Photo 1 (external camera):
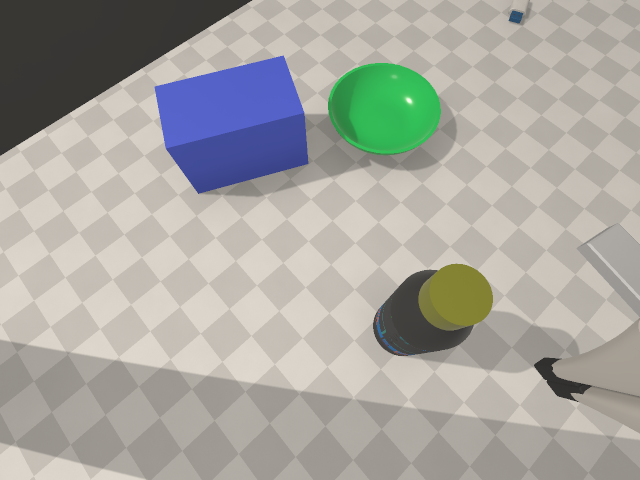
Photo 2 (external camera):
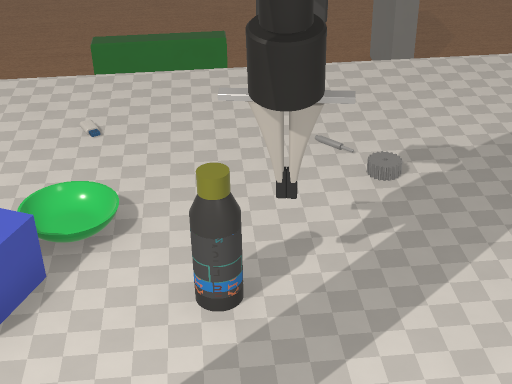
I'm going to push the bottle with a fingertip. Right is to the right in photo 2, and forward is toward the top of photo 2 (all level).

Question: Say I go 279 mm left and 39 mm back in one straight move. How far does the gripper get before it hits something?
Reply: About 37 mm
